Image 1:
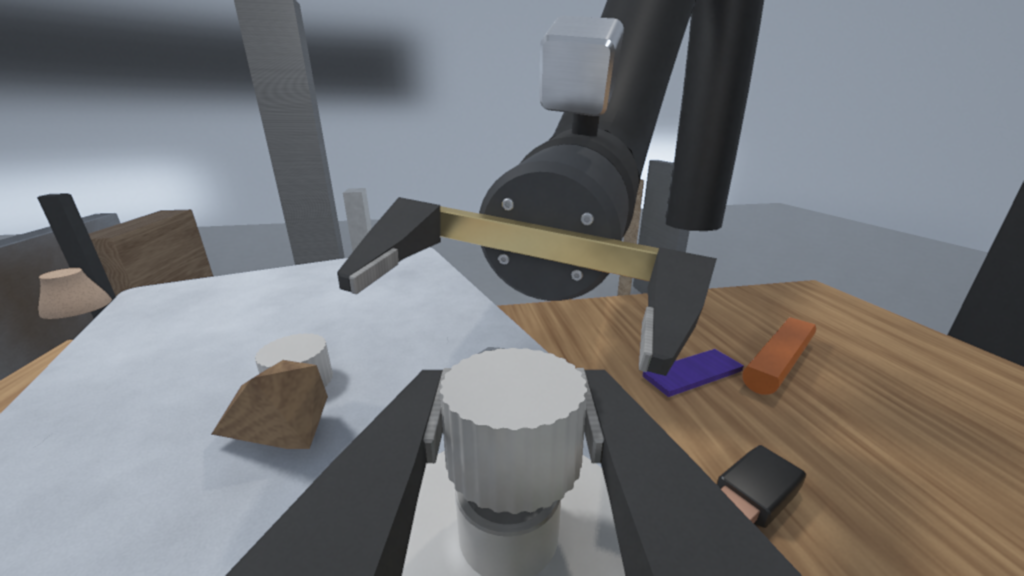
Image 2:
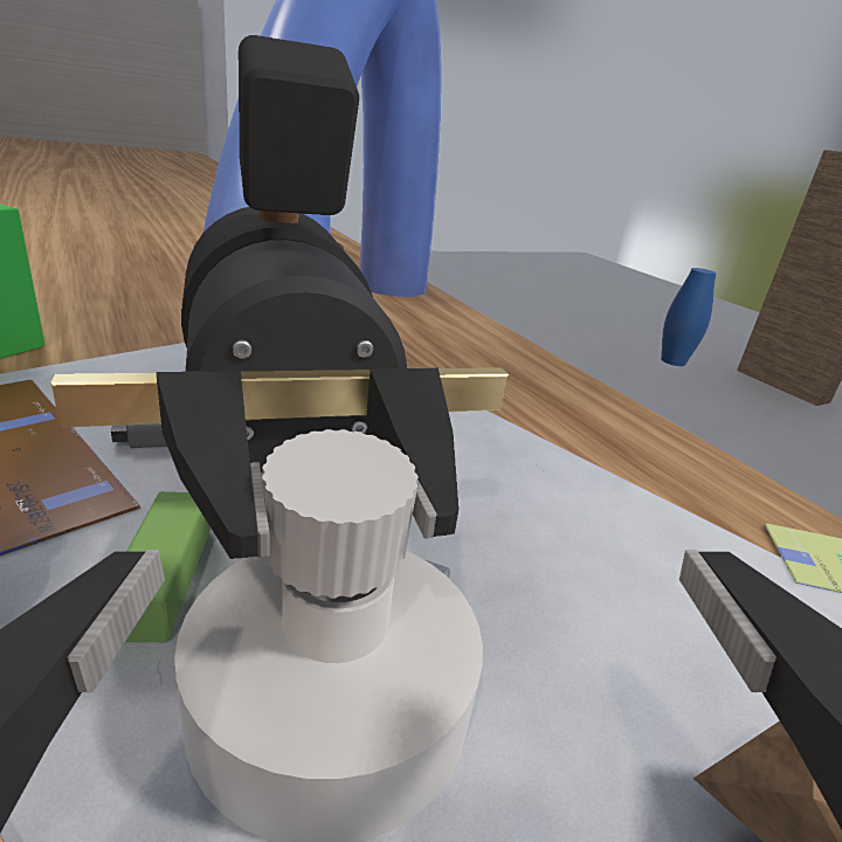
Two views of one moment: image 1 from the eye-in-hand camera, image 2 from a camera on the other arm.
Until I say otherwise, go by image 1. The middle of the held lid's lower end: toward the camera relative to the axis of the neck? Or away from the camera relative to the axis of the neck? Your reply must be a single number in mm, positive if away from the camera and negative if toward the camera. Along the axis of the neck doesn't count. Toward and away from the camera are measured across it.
0.5

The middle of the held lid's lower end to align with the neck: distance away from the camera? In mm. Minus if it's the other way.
-0.5

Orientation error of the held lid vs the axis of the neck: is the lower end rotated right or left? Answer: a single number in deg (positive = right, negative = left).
0

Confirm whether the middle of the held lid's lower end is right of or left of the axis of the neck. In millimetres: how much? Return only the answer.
1.3 mm right

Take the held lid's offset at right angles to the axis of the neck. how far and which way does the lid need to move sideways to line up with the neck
1.3 mm left

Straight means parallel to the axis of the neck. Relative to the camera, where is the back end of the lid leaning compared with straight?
Away from the camera

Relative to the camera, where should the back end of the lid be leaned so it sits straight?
Toward the camera
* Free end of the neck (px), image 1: [508, 483]
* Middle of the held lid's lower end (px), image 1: [513, 455]
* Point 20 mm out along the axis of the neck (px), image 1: [507, 418]
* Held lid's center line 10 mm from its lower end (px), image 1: [513, 419]
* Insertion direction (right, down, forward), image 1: [0.00, 0.92, 0.39]
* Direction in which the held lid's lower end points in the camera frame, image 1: [0.00, 0.95, 0.32]
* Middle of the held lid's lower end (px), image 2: [335, 542]
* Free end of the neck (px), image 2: [339, 569]
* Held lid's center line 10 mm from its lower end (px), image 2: [338, 508]
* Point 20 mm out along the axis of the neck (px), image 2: [343, 498]
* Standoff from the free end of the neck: 8.4 mm
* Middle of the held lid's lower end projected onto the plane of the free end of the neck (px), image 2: [334, 571]
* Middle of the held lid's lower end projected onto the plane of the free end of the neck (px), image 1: [513, 481]
